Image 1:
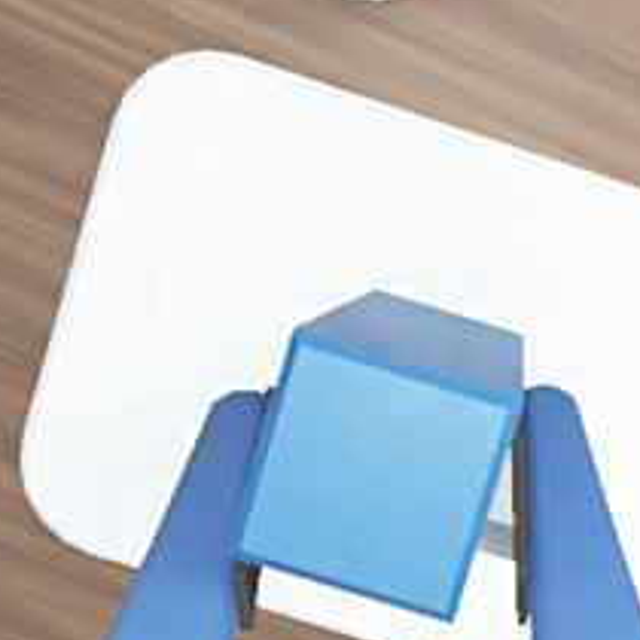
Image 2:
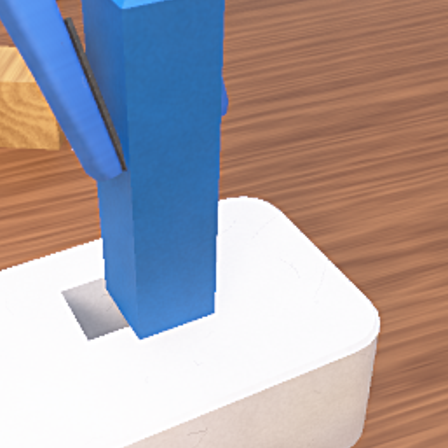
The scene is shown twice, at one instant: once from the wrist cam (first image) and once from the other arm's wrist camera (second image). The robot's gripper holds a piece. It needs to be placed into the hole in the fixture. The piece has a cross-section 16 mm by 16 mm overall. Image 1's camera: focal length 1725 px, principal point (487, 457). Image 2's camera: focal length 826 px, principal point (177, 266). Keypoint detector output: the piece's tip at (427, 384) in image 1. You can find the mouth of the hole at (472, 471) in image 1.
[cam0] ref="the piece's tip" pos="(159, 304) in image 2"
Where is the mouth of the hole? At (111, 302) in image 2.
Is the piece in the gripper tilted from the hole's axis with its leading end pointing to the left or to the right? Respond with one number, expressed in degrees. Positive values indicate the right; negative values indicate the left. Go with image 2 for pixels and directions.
-2
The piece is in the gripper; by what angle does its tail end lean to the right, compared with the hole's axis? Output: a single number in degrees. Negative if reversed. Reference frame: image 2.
2
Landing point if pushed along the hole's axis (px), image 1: (428, 381)
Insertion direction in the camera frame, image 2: [0.04, 0.76, 0.64]
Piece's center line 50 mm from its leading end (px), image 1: (390, 449)
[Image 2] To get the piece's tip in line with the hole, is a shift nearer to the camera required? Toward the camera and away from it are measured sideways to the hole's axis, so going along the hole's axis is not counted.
No
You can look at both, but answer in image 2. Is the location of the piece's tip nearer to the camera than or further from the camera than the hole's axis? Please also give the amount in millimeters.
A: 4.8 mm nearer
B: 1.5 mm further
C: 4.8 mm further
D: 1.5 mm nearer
A
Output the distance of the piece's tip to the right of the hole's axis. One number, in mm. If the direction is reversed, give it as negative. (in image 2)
9.5
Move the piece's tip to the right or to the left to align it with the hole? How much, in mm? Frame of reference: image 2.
Left, 9.5 mm
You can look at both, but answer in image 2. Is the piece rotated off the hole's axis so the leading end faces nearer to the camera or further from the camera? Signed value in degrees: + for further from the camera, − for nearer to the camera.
1
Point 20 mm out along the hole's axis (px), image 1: (470, 508)
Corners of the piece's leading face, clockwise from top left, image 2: (111, 293), (175, 272), (208, 315), (141, 339)
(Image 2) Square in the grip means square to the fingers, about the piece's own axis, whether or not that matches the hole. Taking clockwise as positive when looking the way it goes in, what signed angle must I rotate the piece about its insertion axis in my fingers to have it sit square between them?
-18°
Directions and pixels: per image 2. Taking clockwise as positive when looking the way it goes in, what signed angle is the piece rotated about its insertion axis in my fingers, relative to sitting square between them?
18°
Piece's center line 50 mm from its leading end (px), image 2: (152, 70)
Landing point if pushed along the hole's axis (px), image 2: (160, 313)
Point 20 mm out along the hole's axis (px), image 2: (101, 223)
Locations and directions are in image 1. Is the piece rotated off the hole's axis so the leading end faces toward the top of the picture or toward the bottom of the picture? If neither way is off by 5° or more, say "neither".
neither
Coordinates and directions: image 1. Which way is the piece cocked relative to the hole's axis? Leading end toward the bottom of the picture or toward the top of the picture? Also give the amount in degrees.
Down, 2°
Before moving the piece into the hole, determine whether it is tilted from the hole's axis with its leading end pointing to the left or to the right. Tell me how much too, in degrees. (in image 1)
Right, 1°
